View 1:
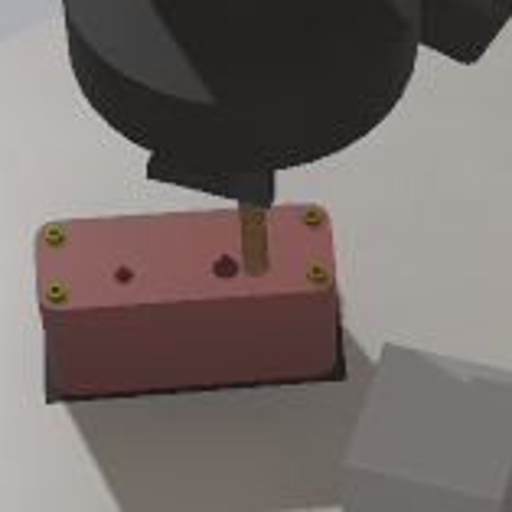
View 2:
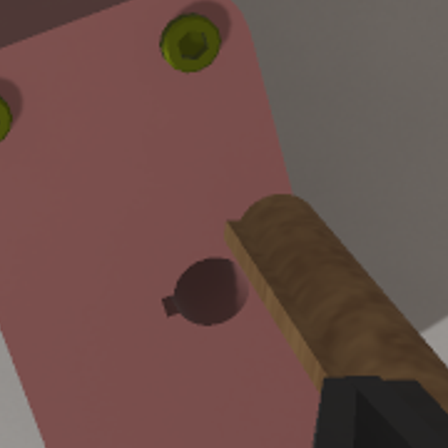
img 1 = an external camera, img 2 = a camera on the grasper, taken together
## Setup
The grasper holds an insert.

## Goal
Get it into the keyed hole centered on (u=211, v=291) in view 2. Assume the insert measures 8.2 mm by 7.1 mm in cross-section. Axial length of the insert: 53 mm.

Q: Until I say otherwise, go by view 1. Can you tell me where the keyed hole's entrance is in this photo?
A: (225, 268)
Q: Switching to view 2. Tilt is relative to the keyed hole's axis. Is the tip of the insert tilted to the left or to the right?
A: The tip is tilted to the right.
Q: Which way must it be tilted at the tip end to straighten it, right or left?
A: left
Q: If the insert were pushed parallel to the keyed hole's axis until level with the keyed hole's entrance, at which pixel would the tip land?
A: (249, 199)
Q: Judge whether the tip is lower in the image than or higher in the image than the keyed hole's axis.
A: Higher
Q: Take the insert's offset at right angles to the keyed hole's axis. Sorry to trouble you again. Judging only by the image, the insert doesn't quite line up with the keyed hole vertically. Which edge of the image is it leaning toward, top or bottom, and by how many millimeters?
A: Top, 10 mm
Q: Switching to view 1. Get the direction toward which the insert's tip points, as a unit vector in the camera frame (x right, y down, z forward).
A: [-0.06, 0.59, 0.80]
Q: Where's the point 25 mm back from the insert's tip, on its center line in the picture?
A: (252, 210)
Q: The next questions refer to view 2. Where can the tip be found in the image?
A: (276, 229)
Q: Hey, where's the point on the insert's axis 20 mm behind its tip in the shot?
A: (357, 338)
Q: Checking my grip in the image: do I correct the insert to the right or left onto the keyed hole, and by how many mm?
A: Left, 3 mm
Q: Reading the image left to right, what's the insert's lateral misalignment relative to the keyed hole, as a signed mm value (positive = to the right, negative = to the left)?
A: +3 mm
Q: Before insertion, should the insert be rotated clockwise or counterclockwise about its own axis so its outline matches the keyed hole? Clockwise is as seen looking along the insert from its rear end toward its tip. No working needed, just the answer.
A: Counterclockwise
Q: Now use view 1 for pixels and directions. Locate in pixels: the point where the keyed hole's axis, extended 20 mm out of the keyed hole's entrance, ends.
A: (222, 226)
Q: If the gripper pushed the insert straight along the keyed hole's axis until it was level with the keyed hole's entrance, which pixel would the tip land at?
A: (256, 283)
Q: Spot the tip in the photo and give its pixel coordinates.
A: (255, 268)
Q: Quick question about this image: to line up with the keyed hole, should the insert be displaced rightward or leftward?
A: It should be displaced leftward.
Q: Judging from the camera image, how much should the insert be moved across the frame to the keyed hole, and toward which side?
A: 8 mm toward the left
